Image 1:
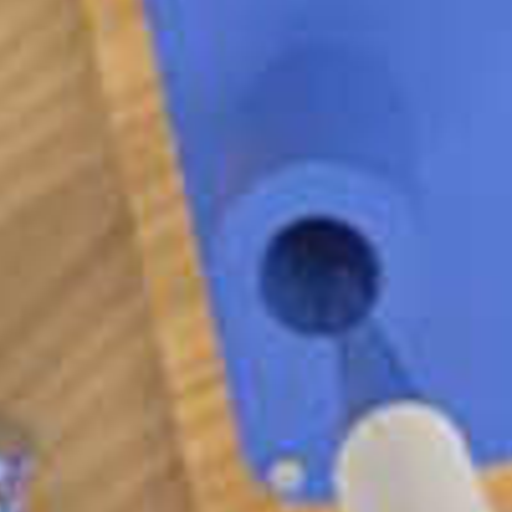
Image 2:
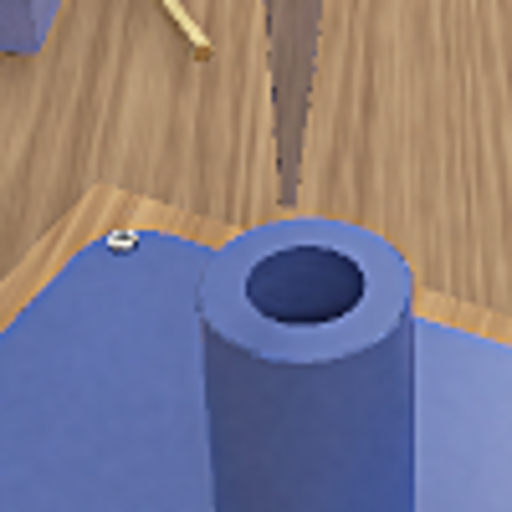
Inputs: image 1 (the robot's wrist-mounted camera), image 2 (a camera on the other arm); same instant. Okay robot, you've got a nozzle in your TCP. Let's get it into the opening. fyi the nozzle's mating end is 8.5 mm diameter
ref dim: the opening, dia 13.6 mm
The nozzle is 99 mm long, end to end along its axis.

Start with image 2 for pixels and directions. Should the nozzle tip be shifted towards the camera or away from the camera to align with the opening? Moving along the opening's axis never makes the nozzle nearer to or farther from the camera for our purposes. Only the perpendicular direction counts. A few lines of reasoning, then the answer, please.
Image 2: leading end at (287, 204), opening at (305, 284)
Image 1: leading end at (337, 275), opening at (319, 276)
Let g be the gap along the axis, d the offset away from image 2's camera, and s the offset to the right in image 2
s ≈ -1.6 mm
In image 2 it looks 9.1 mm out along the axis: 0.75 g + 0.66 d = 9.1
In image 1 it looks -0.2 mm out along the axis: 0.41 g - 0.63 d + 0.65 s = -0.2
Solving: g = 8.5 mm, d = 4.2 mm
So: towards
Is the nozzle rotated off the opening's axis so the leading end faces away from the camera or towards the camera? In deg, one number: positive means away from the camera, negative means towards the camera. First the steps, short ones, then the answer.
If it were straight, the nozzle would be seen about 51° from end-on
It's seen about 58° from end-on
Its rear end leans 58 - 51 = 7° away from the camera, so its leading end points towards the camera
So: -7
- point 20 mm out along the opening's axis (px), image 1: (317, 370)
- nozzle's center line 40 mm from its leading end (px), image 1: (404, 480)
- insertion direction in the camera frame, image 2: [0.00, 0.82, 0.57]
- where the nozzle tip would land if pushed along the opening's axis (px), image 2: (290, 261)
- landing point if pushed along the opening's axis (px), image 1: (337, 240)
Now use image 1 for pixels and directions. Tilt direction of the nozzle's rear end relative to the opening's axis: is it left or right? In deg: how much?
right, 8 deg
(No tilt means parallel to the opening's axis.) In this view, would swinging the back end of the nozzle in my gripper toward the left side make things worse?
No
